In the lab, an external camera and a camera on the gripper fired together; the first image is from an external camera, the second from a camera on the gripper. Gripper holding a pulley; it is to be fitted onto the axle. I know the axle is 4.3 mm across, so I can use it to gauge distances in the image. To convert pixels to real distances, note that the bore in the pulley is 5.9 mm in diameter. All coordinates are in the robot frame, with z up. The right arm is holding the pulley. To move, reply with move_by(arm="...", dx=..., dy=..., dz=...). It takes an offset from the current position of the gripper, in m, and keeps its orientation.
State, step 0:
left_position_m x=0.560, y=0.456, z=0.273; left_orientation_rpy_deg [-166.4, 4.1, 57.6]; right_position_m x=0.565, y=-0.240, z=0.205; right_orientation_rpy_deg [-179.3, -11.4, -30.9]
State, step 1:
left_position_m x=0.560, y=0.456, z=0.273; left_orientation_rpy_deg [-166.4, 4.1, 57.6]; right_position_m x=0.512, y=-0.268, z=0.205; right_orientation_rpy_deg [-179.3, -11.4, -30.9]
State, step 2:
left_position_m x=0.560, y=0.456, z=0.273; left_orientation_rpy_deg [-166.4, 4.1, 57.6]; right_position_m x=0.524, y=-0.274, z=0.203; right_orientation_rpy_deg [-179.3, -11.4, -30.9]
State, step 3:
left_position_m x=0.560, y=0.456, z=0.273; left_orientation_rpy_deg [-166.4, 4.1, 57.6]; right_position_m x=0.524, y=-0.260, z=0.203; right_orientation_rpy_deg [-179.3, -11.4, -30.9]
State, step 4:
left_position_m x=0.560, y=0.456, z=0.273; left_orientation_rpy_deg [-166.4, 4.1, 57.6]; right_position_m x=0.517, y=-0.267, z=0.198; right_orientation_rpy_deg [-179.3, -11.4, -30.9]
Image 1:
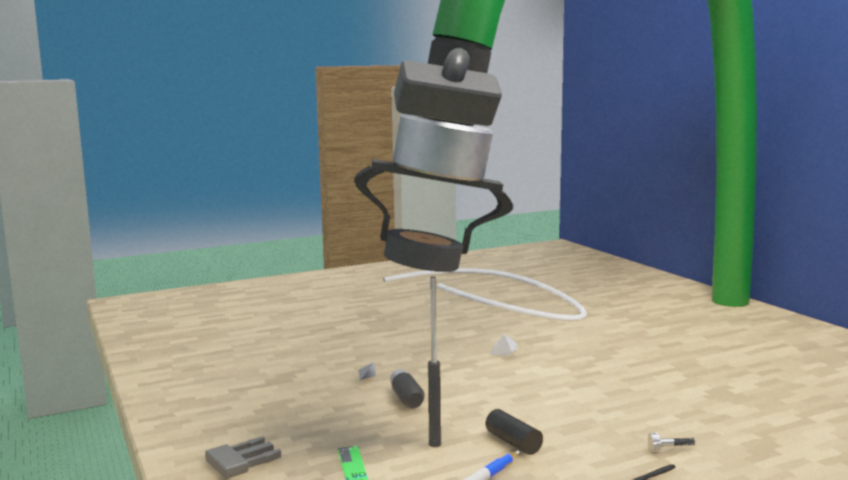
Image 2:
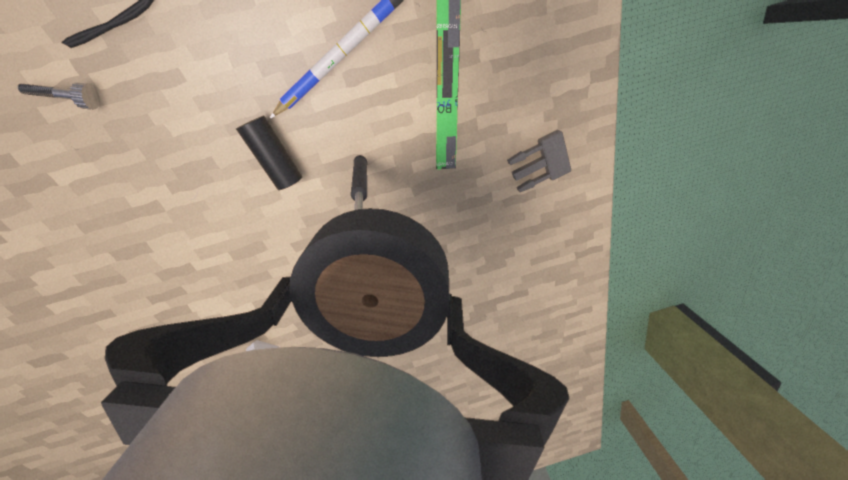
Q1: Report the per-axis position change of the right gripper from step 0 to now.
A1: x=-0.048, y=-0.027, z=-0.007
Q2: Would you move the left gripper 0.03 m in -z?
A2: move_by(arm="left", dx=0.000, dy=0.000, dz=-0.030)
